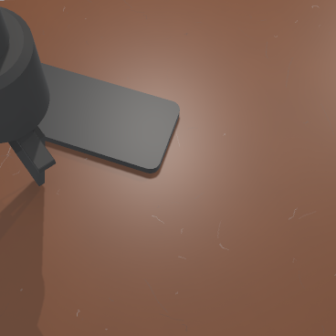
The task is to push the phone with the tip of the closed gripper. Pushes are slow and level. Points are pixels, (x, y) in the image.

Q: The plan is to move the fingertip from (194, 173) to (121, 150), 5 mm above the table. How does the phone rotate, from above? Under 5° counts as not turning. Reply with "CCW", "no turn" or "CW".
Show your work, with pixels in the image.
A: In the image, it goes mostly left.
The center of mass is at (91, 115).
The push's line passes below the center of mass.
Pushing left, below the center of mass, turns it clockwise.
Answer: CW
